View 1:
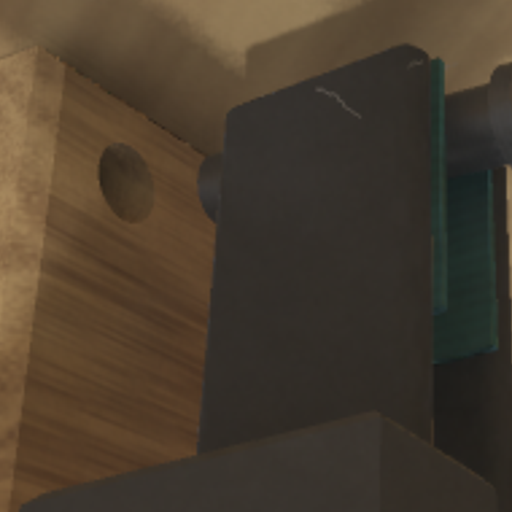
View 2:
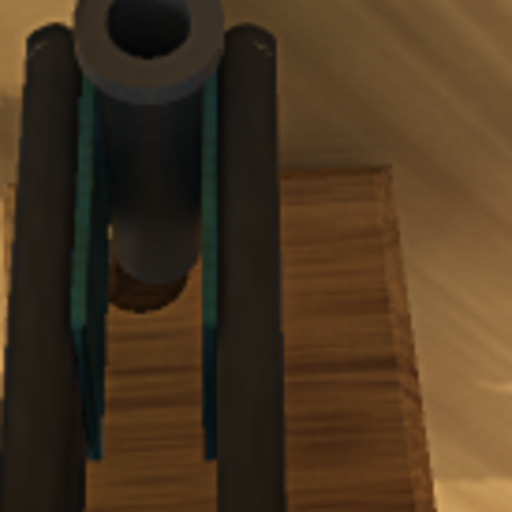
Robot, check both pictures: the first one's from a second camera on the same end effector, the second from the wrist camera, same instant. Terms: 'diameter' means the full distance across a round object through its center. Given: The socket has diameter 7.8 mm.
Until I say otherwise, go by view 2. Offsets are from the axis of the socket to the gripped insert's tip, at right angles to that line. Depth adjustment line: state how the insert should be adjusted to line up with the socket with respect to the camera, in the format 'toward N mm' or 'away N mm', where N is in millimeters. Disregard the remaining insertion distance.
away 3 mm
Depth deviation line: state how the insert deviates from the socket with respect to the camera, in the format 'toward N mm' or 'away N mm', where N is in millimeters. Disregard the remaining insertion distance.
toward 3 mm
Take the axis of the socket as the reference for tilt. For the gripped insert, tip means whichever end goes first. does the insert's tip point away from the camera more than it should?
yes
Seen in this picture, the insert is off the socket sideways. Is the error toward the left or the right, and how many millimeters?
Toward the right, 1 mm
